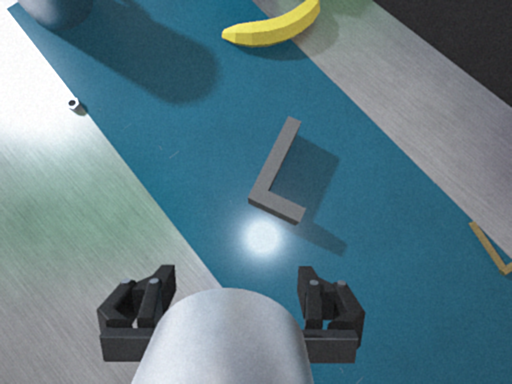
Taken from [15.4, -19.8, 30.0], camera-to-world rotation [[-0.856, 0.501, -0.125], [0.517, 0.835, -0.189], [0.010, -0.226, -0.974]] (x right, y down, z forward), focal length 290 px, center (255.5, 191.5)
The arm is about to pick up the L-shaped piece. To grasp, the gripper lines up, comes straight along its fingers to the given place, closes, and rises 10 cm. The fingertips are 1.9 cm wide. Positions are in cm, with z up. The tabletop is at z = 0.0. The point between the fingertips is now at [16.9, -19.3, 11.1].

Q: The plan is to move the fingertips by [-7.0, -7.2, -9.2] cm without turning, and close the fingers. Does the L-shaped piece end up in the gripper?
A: Yes

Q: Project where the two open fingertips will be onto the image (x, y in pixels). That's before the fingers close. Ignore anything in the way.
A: [228, 171] and [303, 172]

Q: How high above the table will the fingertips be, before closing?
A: 1.9 cm
